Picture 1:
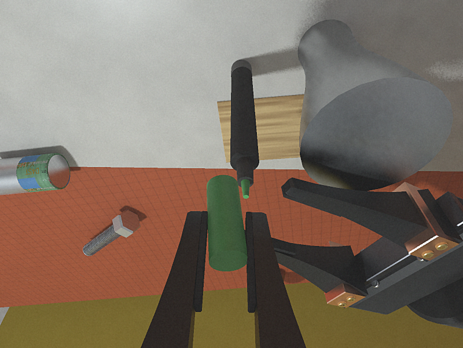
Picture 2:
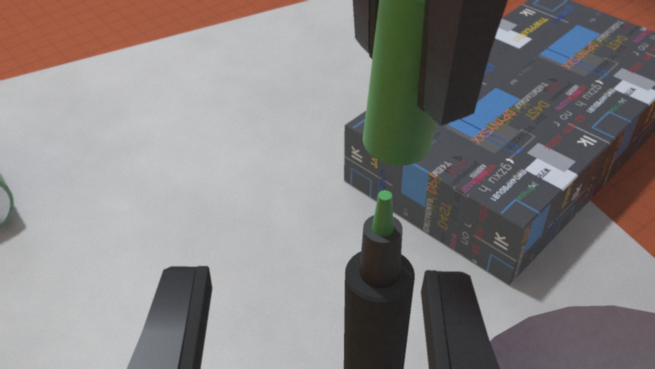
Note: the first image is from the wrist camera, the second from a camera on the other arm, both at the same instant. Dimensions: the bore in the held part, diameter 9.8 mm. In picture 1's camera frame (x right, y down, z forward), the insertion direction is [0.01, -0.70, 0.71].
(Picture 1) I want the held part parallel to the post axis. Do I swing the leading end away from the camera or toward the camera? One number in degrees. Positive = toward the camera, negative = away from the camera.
1
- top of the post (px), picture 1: (245, 196)
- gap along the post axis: 1.6 mm
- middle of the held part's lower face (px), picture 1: (222, 185)
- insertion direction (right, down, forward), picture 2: [0.01, 0.73, 0.69]
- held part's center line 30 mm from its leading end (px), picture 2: (418, 13)
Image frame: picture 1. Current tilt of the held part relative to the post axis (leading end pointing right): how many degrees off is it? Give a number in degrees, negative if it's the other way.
-5
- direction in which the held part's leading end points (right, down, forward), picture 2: [-0.05, 0.68, 0.73]
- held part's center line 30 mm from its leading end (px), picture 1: (227, 245)
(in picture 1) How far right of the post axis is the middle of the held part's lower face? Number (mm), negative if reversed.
-10.4
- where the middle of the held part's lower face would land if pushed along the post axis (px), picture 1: (222, 183)
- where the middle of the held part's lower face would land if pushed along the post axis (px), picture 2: (396, 148)
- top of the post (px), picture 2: (385, 195)
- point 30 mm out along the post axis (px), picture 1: (248, 255)
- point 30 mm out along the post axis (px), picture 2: (394, 59)
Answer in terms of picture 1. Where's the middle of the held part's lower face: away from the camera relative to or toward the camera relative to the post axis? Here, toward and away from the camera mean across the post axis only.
toward
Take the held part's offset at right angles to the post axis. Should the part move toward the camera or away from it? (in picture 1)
away
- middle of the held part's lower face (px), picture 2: (396, 142)
